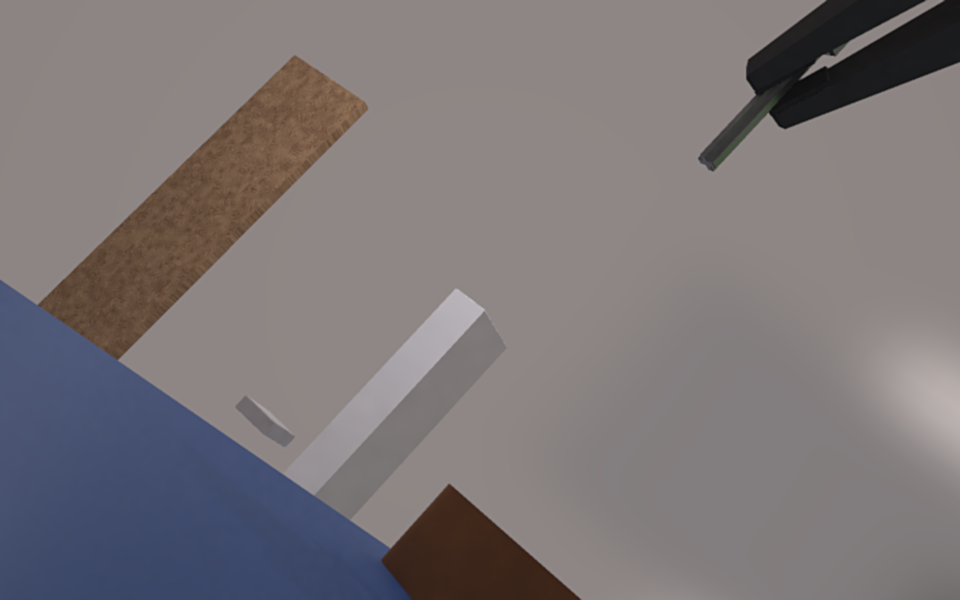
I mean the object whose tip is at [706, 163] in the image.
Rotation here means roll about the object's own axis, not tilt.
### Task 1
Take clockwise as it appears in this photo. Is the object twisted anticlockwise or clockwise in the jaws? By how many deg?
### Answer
12° clockwise
